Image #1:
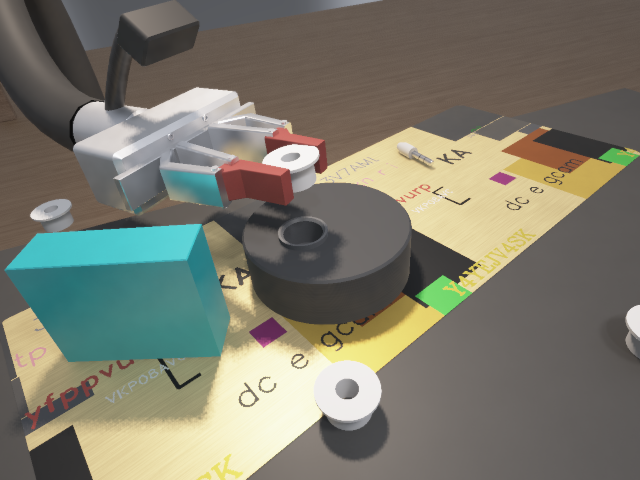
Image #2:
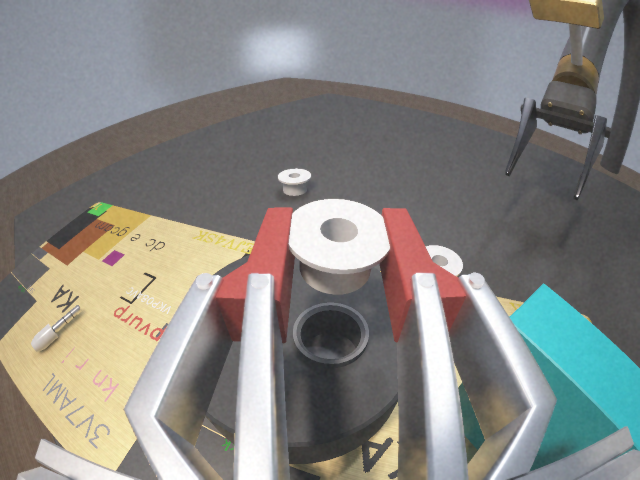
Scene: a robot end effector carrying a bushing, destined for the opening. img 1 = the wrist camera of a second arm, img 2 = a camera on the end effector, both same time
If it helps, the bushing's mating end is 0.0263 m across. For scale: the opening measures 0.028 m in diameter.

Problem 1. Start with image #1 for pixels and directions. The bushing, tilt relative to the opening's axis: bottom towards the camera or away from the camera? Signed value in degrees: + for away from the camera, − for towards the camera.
-1
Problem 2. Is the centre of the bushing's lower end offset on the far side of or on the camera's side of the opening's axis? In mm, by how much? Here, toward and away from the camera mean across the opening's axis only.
1.0 mm to the camera's side
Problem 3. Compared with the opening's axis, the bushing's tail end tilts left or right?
left
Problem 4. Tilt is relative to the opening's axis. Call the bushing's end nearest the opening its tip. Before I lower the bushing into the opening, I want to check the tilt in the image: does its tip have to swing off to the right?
No
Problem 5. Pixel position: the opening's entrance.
(302, 230)
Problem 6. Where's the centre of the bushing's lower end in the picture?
(296, 181)
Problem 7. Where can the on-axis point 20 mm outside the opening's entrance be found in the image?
(299, 206)
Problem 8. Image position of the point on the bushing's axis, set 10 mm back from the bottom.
(293, 168)
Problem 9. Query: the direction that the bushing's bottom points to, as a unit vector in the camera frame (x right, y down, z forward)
[0.18, 0.79, 0.59]
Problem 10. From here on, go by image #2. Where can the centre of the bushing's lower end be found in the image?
(335, 266)
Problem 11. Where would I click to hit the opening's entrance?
(331, 331)
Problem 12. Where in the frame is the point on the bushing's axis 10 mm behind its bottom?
(337, 246)
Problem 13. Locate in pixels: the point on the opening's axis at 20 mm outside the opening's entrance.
(332, 302)
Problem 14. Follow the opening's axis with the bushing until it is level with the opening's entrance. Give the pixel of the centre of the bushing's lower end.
(332, 329)
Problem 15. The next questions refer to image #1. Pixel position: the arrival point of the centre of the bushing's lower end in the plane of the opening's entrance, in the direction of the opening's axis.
(303, 231)
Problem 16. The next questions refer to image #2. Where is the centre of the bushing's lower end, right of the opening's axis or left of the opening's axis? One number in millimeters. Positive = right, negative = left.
0.6
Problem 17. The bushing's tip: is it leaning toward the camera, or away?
away
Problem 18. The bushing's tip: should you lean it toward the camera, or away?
toward
